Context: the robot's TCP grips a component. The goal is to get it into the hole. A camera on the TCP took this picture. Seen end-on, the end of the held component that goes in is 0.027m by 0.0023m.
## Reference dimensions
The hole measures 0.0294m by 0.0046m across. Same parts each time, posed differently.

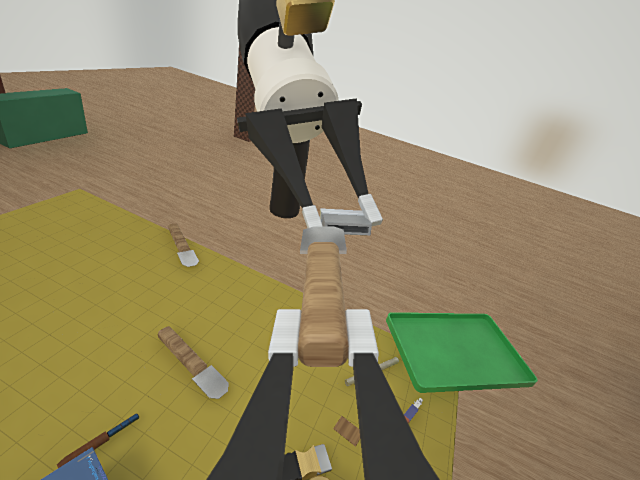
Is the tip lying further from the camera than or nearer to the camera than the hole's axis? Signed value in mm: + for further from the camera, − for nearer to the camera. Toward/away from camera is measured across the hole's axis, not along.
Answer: -8.2
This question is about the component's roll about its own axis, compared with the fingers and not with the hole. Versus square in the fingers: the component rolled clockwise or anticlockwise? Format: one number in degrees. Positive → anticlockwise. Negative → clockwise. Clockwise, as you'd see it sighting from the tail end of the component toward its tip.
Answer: 0.0
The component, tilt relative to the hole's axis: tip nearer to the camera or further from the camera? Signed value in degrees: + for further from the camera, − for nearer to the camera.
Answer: -4.0
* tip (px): x=323, y=227
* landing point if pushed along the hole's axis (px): x=323, y=225
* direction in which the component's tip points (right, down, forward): [0.01, -0.39, 0.92]

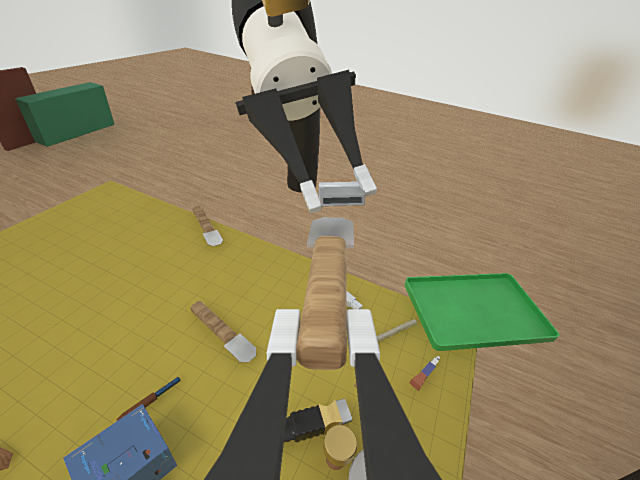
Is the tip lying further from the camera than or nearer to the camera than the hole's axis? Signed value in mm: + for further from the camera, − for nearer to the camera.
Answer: 3.8
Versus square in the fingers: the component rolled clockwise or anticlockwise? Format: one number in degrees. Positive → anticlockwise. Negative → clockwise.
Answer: 0.1
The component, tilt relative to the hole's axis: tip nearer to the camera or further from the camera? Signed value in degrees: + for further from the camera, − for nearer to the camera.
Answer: -4.0
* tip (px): x=332, y=218
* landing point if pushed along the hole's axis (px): x=331, y=206
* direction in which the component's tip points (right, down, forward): [0.07, -0.45, 0.89]

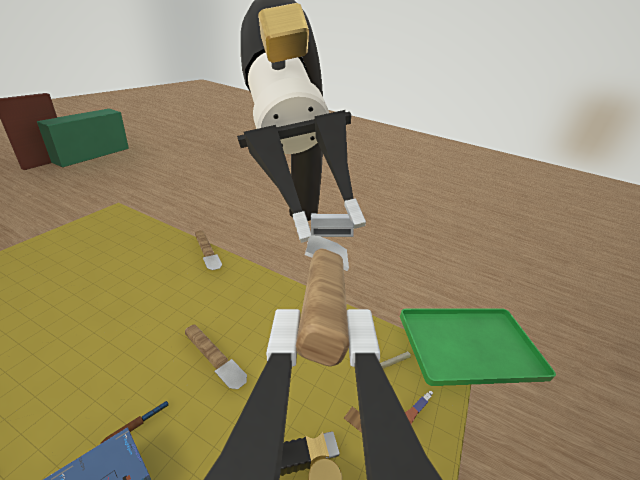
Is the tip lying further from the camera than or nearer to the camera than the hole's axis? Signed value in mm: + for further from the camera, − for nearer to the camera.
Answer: -1.7
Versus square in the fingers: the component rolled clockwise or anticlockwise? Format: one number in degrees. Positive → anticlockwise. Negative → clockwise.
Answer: -21.6
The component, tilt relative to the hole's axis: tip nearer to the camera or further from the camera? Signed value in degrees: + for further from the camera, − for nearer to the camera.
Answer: 0.2
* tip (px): x=327, y=240
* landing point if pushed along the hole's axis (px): x=328, y=229
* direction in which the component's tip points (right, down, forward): [0.04, -0.30, 0.95]

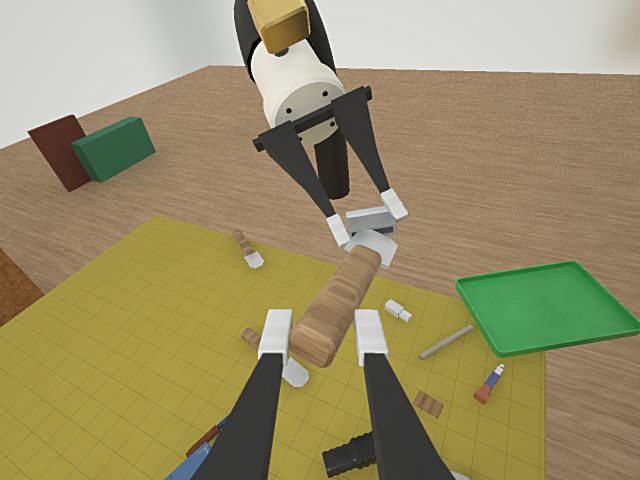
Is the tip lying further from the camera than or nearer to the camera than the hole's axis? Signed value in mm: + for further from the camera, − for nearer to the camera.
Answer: -1.4
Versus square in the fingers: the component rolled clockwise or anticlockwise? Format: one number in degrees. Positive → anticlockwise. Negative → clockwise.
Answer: -18.8
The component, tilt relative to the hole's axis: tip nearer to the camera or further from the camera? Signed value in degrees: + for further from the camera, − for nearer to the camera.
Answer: 6.4
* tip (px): x=380, y=234
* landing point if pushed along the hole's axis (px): x=379, y=229
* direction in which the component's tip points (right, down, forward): [0.36, -0.34, 0.87]

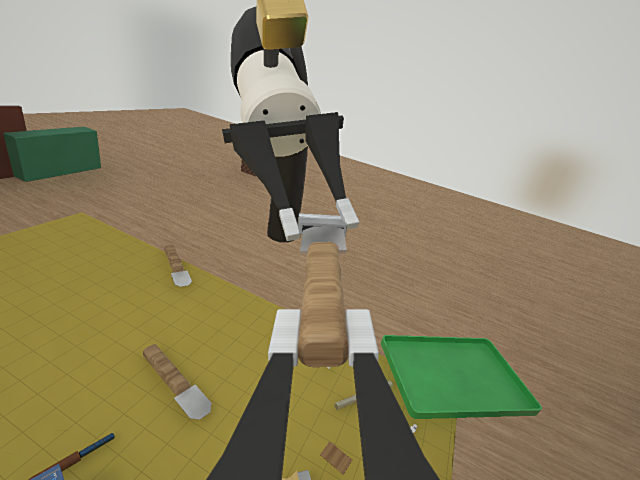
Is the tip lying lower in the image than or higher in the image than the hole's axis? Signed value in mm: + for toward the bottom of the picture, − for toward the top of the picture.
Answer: -2.6
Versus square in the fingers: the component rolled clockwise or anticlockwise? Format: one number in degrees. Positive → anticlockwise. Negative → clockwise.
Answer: 1.8
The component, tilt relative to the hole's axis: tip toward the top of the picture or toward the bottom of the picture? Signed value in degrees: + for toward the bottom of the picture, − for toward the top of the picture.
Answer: -11.4
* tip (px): x=323, y=227
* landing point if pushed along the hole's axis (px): x=323, y=225
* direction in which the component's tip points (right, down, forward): [0.01, -0.39, 0.92]

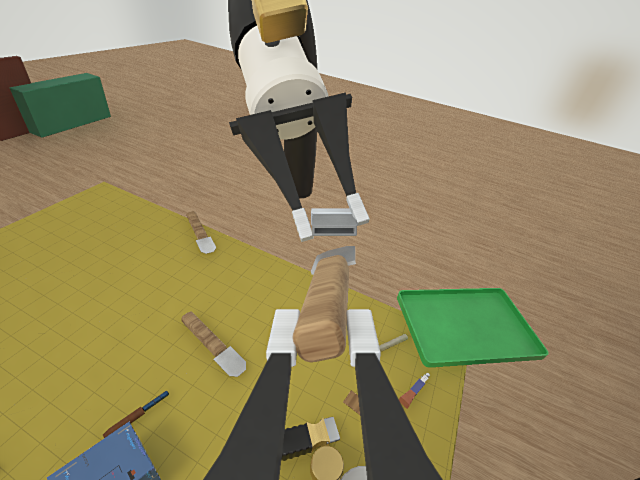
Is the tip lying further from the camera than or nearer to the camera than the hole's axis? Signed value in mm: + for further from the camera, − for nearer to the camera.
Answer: 7.7
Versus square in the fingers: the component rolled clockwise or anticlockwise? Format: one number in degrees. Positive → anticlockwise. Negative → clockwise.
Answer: 16.3
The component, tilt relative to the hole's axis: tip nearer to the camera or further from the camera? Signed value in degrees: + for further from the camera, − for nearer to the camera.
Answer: 9.7
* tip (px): x=336, y=249
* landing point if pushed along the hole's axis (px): x=335, y=240
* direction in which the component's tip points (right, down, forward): [0.10, -0.24, 0.97]

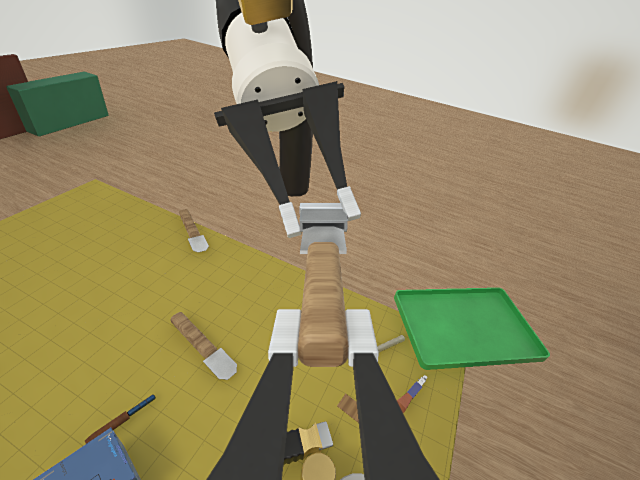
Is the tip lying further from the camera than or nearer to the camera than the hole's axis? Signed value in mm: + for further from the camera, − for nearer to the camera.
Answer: 0.0
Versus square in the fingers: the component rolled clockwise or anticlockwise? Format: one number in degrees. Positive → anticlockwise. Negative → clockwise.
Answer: 0.0
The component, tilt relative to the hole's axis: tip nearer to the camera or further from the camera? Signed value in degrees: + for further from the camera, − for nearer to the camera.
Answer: 0.0
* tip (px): x=323, y=227
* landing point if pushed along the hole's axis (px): x=323, y=226
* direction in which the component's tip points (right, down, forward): [0.01, -0.39, 0.92]

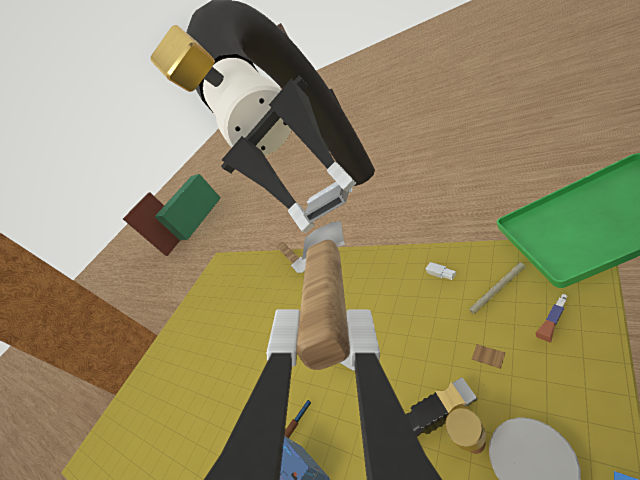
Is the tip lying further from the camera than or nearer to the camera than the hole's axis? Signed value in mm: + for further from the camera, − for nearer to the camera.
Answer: 3.6
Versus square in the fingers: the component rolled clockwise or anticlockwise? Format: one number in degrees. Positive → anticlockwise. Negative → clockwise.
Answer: 27.2
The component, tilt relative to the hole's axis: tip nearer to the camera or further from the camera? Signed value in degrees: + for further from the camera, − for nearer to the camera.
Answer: 6.7
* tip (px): x=323, y=227
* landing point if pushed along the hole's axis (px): x=327, y=215
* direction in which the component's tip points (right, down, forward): [0.01, -0.39, 0.92]
